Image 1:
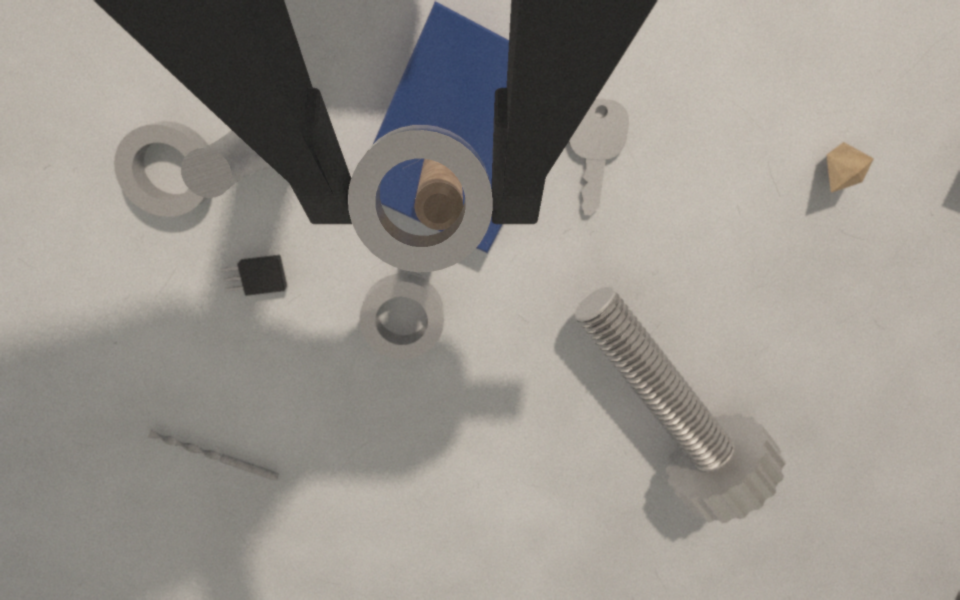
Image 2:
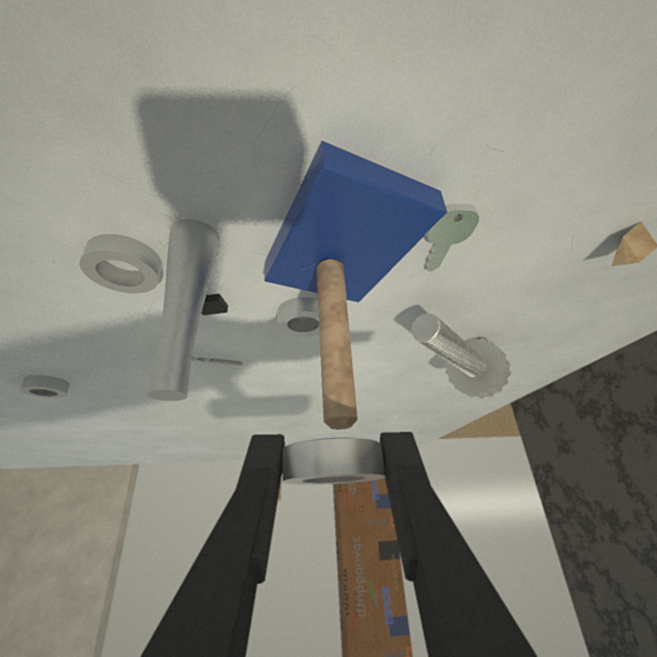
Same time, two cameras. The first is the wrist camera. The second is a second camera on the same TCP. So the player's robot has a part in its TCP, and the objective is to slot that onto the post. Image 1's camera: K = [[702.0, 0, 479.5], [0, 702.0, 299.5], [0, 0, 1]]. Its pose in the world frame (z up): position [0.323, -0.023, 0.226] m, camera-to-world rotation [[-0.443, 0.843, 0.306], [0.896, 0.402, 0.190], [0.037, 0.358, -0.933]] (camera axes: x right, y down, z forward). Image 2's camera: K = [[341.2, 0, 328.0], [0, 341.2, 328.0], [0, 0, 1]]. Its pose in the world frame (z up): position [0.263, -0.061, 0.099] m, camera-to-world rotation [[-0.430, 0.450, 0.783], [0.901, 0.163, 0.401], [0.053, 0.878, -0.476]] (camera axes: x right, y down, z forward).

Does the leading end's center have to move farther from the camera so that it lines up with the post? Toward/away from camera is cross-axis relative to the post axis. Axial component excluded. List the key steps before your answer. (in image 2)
Image 2: leading end at (332, 447), post at (341, 427)
Image 1: leading end at (422, 194), post at (438, 208)
Let g be the gap along the axis, d the offset away from image 2's camera, and s the offset to the right in image 2
s ≈ -3.0 mm
In image 2 it looks 5.4 mm out along the axis: 0.98 g + 0.21 d = 5.4
In image 1 it looks -2.7 mm out along the axis: 0.24 g + 0.97 d - 0.11 s = -2.7
Solving: g = 6.5 mm, d = -4.7 mm
Answer: yes

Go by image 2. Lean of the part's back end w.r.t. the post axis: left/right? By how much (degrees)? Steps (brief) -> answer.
Leading end at (332, 447)
10 mm back along its center line: (333, 485)
If it were straight, that would be at (334, 485)
The difference has a component of 0.2 px left
At about 3.66 px/mm, that's 0.2 / 3.66 = 0.1 mm
Its back end leans asin(0.1 / 10) = 1° that way, so its leading end points right
Answer: left, 1°
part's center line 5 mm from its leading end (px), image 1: (421, 199)
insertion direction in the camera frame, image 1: [-0.04, -0.36, 0.93]
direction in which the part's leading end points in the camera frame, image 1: [-0.03, -0.35, 0.93]
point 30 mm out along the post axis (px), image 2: (348, 541)
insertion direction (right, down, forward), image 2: [-0.05, -0.88, 0.48]
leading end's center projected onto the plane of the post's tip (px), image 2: (330, 424)
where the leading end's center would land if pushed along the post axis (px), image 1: (423, 187)

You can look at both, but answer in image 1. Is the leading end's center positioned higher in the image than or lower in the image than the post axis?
higher

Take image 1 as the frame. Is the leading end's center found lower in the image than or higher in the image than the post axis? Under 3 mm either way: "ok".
higher
